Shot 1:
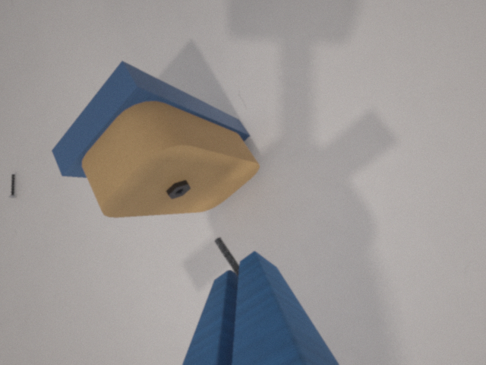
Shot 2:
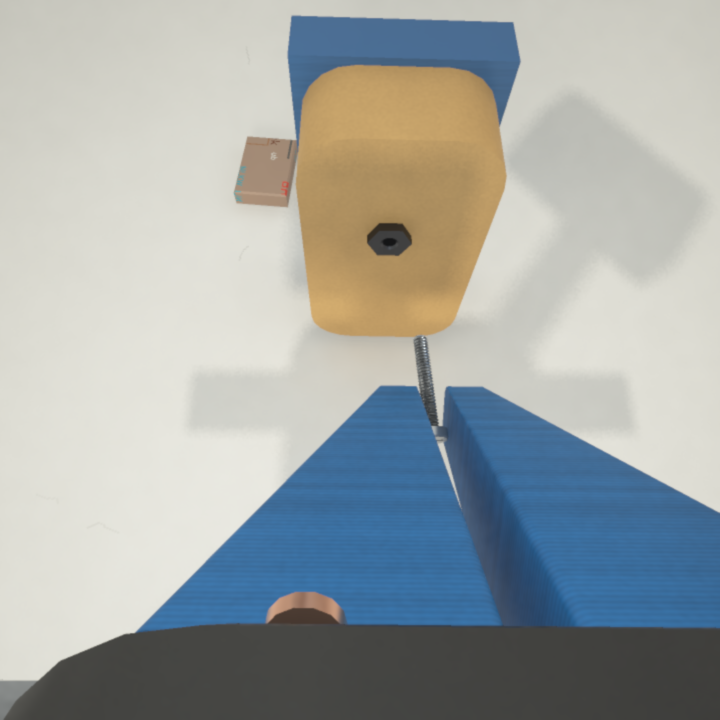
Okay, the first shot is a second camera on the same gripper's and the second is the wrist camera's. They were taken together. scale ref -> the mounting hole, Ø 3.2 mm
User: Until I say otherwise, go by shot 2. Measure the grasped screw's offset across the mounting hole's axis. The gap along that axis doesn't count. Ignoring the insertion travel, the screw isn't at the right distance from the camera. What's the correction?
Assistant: Move it farther from the camera.
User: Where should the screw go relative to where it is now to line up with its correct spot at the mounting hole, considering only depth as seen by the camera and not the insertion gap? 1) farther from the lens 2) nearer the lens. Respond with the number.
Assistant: 1
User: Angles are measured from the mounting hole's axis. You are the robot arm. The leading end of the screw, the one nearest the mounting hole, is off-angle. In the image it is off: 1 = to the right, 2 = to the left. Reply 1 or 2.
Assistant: 2
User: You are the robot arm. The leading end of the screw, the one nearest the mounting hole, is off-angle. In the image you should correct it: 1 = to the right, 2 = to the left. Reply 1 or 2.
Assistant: 1
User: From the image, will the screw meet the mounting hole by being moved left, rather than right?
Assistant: Yes
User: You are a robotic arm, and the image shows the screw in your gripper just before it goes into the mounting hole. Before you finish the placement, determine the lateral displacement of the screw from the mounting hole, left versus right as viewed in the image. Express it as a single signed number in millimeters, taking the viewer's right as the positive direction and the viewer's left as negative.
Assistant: +5.9 mm
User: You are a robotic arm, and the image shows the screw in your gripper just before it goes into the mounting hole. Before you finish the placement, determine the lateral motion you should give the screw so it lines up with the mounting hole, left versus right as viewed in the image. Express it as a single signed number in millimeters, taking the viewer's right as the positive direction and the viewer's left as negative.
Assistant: -5.9 mm
